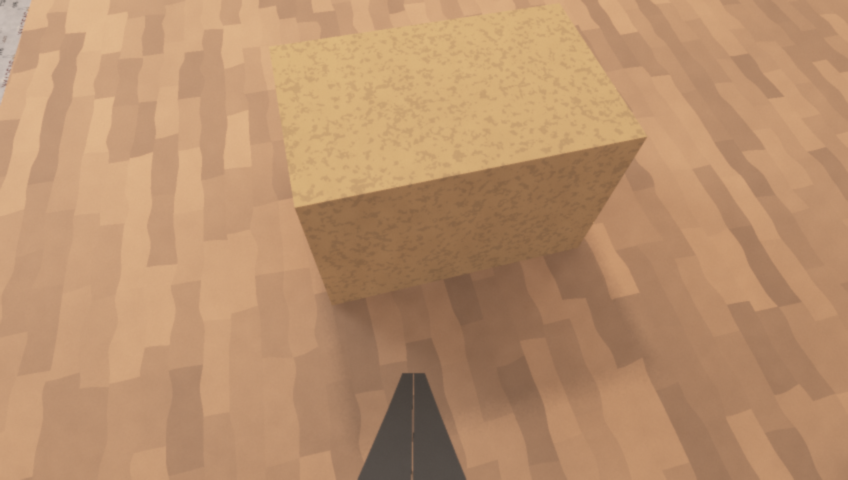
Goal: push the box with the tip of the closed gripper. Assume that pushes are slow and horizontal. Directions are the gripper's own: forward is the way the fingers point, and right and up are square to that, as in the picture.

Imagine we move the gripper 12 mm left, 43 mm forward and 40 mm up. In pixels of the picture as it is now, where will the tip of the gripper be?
[376, 195]

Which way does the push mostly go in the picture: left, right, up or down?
up

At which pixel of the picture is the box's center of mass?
[442, 159]

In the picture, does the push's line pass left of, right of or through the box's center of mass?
Left of it

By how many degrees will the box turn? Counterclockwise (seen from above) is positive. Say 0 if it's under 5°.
-19

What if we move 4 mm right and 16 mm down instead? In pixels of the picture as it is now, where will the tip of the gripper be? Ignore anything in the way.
[429, 438]

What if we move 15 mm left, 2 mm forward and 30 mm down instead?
[356, 476]

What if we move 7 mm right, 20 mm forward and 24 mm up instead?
[439, 269]
